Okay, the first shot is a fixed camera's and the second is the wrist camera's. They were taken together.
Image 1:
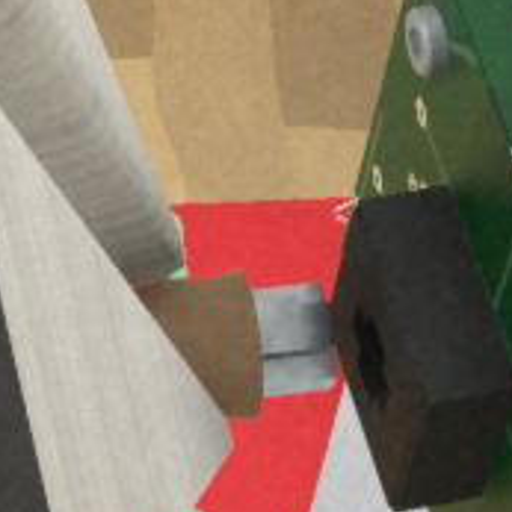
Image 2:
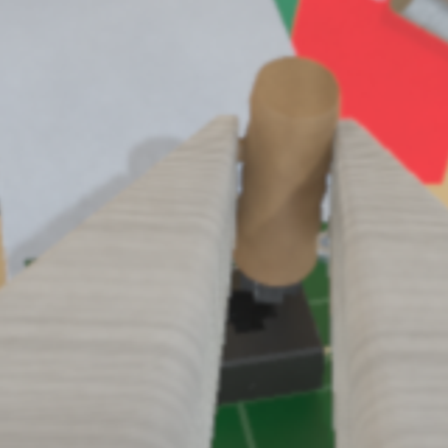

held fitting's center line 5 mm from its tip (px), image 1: (248, 344)
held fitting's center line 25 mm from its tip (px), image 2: (296, 90)
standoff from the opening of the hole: 2 mm
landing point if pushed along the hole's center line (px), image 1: (352, 330)

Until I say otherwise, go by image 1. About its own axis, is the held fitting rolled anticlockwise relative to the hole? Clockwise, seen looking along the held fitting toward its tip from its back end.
no

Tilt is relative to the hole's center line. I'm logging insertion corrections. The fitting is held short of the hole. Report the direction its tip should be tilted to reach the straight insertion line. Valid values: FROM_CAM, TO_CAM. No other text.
FROM_CAM

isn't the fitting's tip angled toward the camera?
yes

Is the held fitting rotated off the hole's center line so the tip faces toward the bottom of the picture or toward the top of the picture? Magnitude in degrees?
down, 3°

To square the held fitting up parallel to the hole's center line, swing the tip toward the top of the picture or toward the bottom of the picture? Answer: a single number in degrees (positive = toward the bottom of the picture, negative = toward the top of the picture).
-3
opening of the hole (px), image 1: (370, 359)
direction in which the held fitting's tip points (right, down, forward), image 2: [-0.13, 0.86, 0.50]
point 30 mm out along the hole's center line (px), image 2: (250, 84)

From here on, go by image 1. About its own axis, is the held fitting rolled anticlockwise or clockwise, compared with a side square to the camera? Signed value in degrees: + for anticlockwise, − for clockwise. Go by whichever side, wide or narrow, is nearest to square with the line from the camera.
13
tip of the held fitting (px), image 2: (268, 284)

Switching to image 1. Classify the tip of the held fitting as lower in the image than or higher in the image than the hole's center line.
higher
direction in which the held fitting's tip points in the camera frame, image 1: [0.99, -0.12, 0.00]
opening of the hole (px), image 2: (244, 310)
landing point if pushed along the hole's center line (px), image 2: (268, 295)

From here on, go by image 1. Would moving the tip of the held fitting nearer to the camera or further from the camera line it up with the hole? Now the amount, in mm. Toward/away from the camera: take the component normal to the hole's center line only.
nearer, 3 mm

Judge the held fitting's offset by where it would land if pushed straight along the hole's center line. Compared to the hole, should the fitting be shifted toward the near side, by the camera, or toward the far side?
Toward the near side, 3 mm.
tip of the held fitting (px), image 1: (327, 335)
